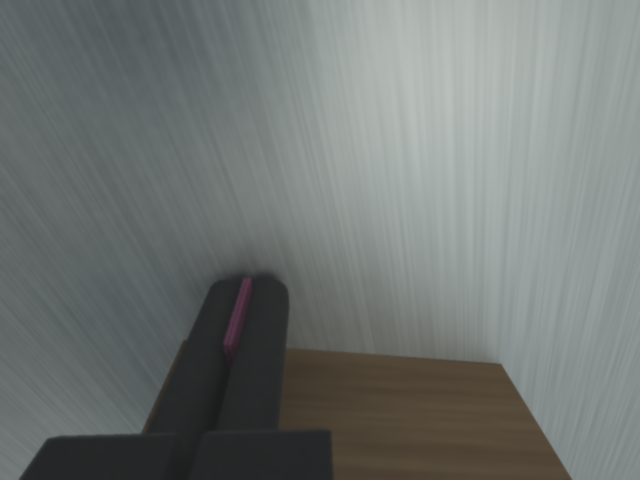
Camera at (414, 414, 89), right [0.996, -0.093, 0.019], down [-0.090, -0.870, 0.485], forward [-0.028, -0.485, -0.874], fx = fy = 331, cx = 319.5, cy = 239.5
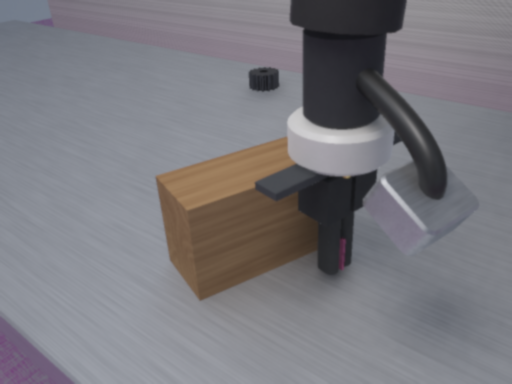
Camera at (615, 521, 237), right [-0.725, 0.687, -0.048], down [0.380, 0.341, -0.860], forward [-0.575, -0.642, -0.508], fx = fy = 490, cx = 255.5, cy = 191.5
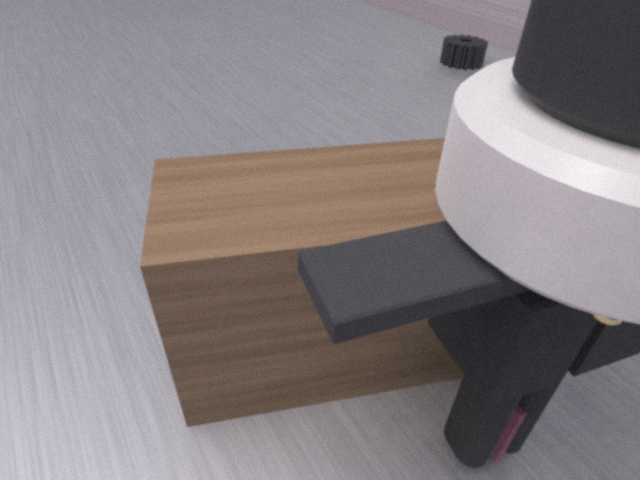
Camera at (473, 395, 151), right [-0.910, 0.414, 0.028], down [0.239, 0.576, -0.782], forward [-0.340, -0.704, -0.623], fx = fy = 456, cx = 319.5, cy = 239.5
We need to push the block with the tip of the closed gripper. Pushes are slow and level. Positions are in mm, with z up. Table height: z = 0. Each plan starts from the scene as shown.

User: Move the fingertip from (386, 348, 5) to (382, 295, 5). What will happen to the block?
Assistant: It slides, and turns counterclockwise by about 25° (seen from above).

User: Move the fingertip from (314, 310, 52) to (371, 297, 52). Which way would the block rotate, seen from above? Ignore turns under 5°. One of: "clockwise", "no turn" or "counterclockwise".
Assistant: no turn

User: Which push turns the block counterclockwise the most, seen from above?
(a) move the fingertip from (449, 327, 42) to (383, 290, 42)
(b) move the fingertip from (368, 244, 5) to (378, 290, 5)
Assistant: (a)

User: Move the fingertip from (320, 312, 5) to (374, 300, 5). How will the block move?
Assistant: It slides along with almost no turn.
